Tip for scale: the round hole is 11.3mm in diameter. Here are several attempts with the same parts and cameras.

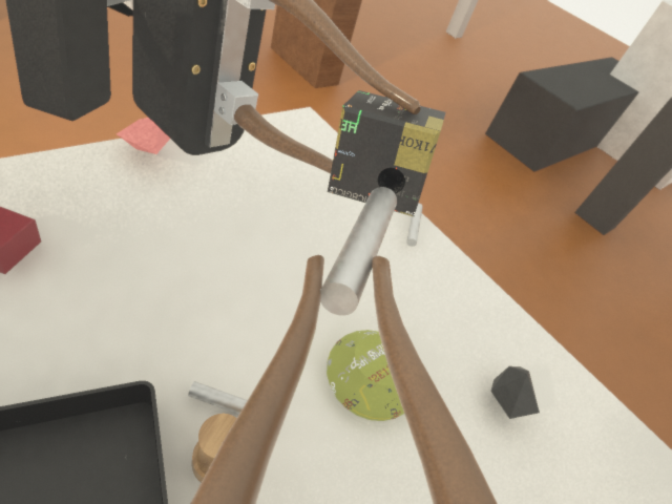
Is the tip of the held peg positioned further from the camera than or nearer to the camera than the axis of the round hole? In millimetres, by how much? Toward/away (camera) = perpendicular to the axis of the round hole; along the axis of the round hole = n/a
0.0 mm
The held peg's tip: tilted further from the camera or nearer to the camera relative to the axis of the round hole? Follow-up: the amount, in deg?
0°
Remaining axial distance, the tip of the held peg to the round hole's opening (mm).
18.8 mm

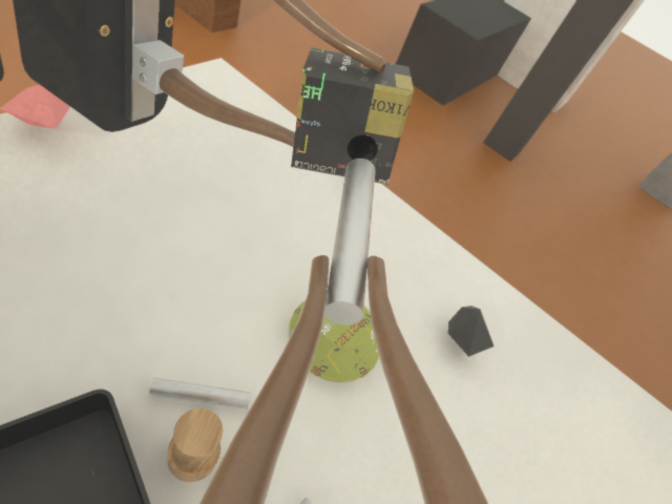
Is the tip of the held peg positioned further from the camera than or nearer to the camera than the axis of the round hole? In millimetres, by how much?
Further, 3.0 mm
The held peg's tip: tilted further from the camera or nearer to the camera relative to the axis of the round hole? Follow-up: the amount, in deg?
Nearer, 9°
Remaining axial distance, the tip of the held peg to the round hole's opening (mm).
11.0 mm

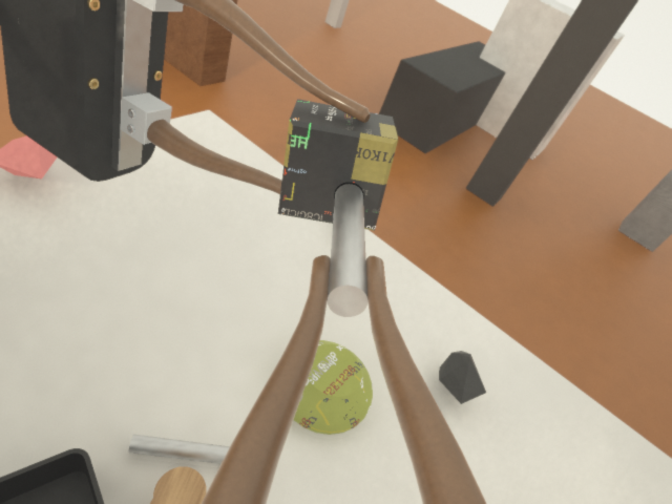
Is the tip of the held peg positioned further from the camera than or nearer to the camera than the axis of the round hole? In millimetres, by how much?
0.0 mm
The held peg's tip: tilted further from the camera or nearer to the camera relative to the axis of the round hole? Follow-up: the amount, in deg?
0°
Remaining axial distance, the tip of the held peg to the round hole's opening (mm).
0.9 mm

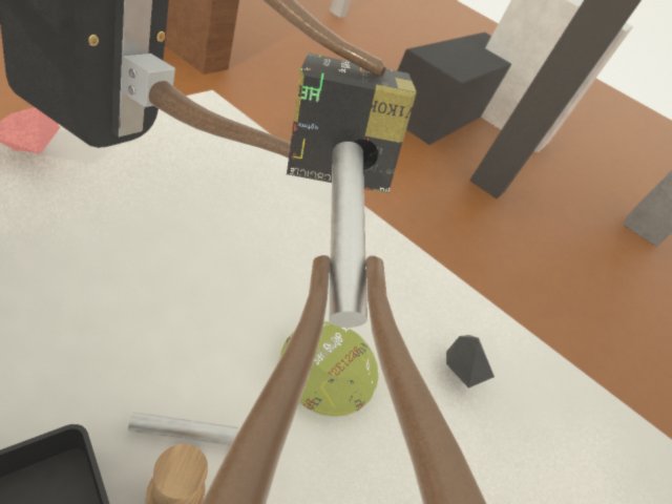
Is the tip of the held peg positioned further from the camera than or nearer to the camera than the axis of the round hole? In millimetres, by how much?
Nearer, 2.0 mm
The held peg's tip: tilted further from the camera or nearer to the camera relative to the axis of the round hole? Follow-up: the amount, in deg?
Nearer, 24°
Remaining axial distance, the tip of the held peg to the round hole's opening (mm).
3.6 mm
